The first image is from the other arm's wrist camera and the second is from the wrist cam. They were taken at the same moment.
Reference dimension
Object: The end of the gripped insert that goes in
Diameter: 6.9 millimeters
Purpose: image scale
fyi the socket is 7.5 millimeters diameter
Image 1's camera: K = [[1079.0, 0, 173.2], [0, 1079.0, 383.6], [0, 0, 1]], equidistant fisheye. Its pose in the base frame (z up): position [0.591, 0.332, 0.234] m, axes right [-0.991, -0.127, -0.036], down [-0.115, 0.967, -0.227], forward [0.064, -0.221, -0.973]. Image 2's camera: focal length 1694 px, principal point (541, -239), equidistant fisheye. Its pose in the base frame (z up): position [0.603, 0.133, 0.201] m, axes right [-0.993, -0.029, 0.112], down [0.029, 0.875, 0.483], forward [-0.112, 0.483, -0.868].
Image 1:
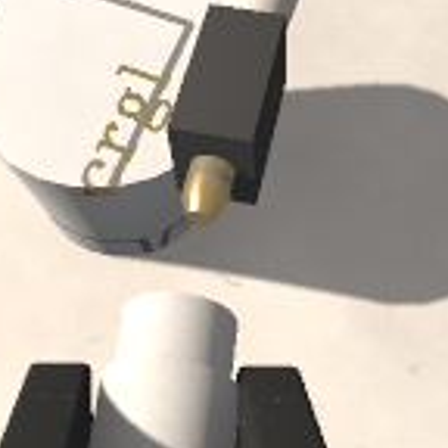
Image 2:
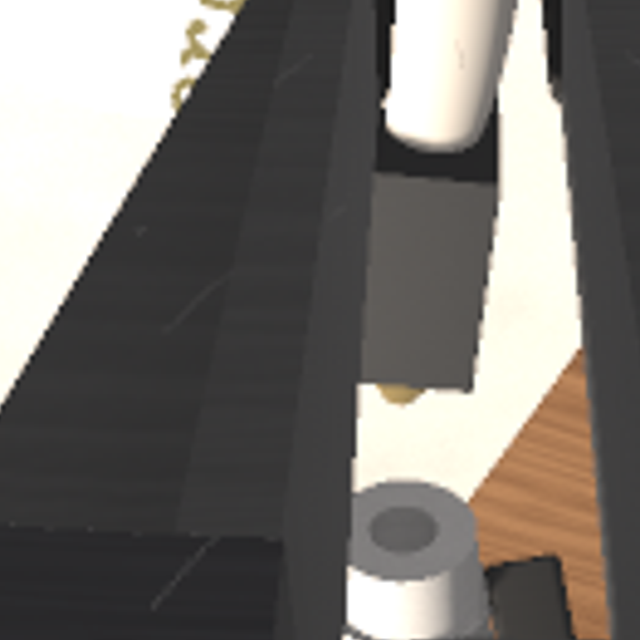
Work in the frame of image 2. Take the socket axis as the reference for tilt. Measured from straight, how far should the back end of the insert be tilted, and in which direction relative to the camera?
2°, away from the camera
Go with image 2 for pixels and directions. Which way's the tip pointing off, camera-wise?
Away from the camera.
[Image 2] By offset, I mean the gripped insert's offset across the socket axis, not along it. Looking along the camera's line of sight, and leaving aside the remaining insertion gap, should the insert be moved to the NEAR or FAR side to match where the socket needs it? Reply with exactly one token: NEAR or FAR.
NEAR
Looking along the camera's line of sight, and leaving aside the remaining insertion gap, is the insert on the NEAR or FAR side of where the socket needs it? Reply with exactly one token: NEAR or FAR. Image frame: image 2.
FAR
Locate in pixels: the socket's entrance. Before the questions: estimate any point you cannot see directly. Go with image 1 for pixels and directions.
(180, 318)
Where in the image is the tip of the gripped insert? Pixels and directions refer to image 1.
(198, 218)
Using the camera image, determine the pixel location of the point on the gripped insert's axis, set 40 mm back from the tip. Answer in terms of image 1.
(256, 17)
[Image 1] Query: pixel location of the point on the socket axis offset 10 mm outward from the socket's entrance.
(189, 256)
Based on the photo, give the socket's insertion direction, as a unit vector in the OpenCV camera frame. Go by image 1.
[-0.13, 0.92, -0.38]
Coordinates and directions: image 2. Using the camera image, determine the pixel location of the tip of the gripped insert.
(399, 392)
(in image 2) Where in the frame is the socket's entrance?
(403, 529)
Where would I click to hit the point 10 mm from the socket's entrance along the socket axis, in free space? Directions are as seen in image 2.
(399, 464)
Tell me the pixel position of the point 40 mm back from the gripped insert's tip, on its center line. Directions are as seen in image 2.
(441, 72)
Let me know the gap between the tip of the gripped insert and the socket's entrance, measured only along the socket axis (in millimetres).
18.1 mm
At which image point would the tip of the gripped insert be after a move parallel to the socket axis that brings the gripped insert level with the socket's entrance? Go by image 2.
(405, 513)
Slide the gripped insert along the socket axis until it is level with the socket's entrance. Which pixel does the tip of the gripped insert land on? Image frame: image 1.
(183, 326)
